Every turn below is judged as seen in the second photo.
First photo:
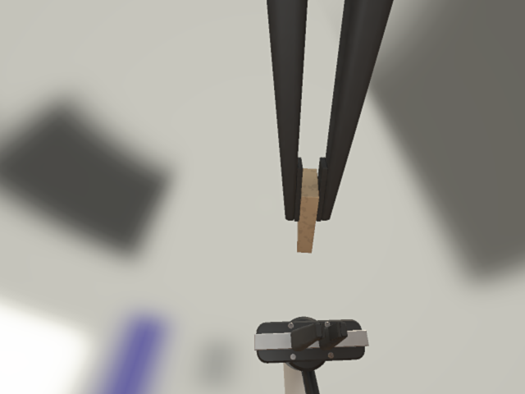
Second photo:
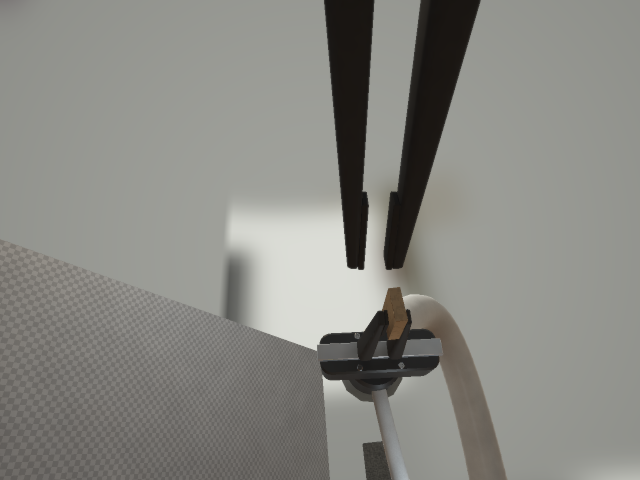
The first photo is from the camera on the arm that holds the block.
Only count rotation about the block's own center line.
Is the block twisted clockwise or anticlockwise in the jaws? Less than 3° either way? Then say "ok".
Anticlockwise
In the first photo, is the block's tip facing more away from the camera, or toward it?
Away
